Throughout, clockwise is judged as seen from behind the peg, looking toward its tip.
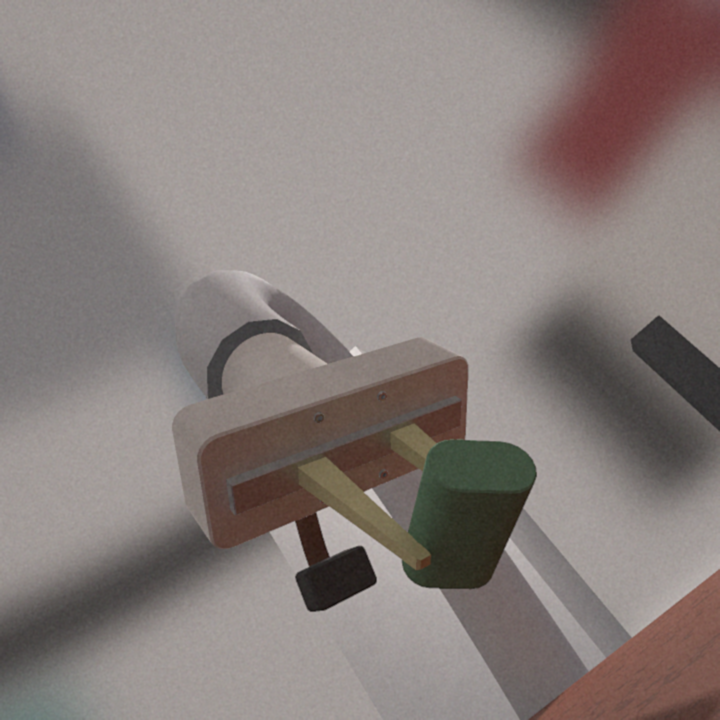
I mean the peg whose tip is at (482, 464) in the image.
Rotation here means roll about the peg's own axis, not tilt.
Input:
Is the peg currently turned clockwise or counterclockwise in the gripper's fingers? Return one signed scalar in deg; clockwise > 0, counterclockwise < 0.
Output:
-31
